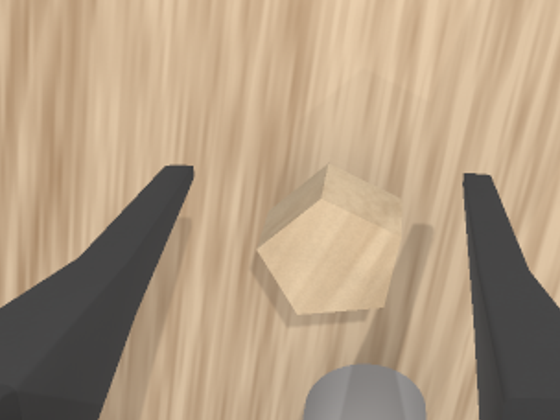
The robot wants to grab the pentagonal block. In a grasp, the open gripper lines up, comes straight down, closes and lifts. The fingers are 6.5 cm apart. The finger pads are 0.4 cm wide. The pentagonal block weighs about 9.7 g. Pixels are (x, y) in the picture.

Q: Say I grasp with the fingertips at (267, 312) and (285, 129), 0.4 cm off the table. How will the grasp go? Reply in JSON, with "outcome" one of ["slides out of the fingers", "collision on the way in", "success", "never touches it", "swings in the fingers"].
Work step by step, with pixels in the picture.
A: Way in: clear.
The fingers overlap it by 1.1 cm from their tips.
They meet a corner or a slope.
That's too steep for friction to hold.
Answer: {"outcome": "slides out of the fingers"}
